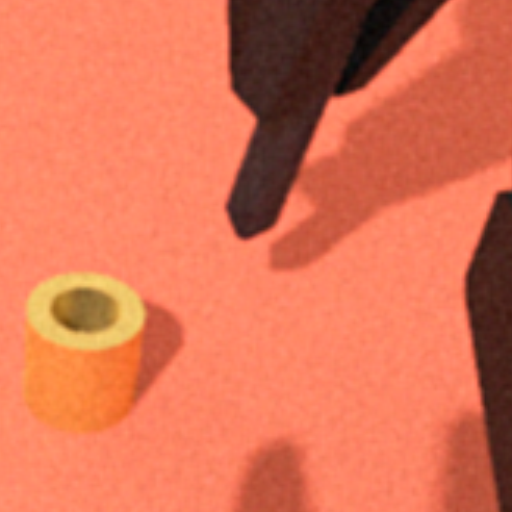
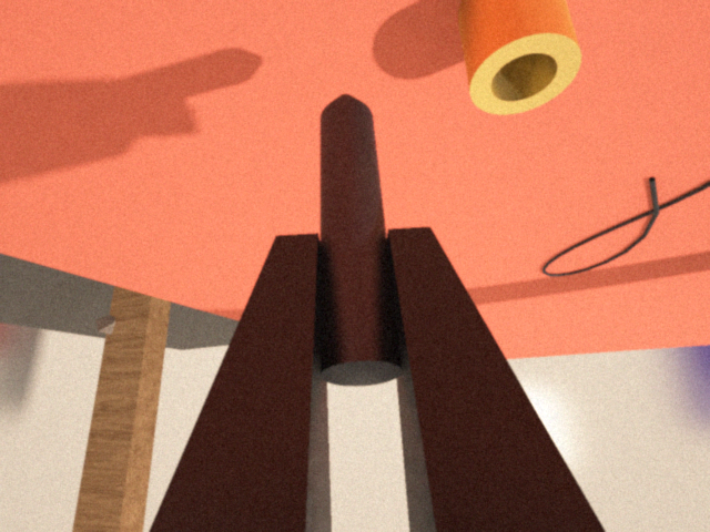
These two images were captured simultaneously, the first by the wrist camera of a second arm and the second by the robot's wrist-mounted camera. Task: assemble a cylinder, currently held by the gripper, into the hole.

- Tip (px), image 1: [243, 234]
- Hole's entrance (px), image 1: [85, 309]
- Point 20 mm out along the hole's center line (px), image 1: [92, 220]
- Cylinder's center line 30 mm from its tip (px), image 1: [288, 120]
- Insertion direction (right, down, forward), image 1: [-0.06, 0.76, 0.65]
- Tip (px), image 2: [345, 101]
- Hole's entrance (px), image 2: [523, 78]
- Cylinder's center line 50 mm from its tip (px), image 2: [358, 323]
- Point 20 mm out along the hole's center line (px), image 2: [541, 161]
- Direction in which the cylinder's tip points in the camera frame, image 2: [-0.05, -0.84, 0.54]
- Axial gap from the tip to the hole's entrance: 3.0 mm
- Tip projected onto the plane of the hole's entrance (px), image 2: [345, 90]
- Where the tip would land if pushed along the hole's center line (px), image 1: [240, 246]
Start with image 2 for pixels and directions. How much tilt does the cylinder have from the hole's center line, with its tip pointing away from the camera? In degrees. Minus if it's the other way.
+12.2
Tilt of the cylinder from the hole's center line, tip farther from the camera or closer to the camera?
Farther
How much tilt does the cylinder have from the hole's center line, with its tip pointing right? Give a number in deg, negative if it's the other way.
-4.3
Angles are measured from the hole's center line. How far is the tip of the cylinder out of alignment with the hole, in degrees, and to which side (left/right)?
4.3 degrees, left
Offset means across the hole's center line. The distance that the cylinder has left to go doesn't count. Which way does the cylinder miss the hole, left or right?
left
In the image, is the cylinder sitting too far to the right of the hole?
No
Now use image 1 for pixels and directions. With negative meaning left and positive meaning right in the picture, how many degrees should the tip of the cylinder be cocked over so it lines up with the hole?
7.6°
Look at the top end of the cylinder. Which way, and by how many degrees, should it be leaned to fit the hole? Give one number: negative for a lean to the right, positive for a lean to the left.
+7.6°
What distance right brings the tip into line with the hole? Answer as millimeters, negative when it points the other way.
-27.4
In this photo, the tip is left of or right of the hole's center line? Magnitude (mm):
Right, 27.4 mm
